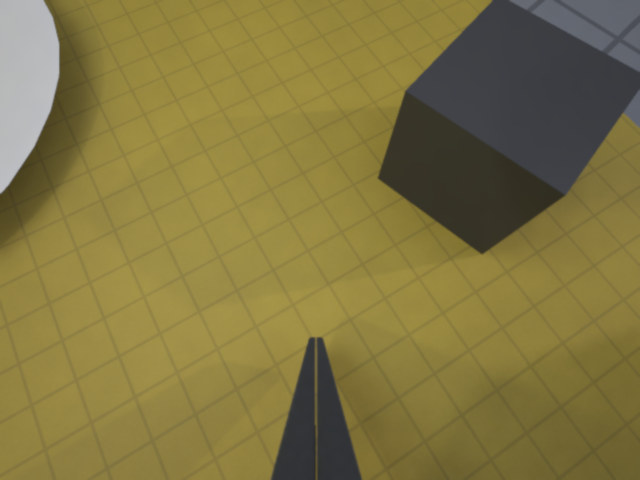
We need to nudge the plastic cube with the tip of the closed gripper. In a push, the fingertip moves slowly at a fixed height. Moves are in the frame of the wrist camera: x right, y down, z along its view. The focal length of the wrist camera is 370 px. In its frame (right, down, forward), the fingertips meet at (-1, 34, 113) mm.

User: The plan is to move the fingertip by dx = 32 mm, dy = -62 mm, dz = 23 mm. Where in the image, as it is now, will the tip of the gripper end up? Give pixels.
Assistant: (402, 162)

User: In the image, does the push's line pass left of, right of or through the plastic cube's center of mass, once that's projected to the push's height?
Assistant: Left of it

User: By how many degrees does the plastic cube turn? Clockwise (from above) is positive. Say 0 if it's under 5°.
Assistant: 12
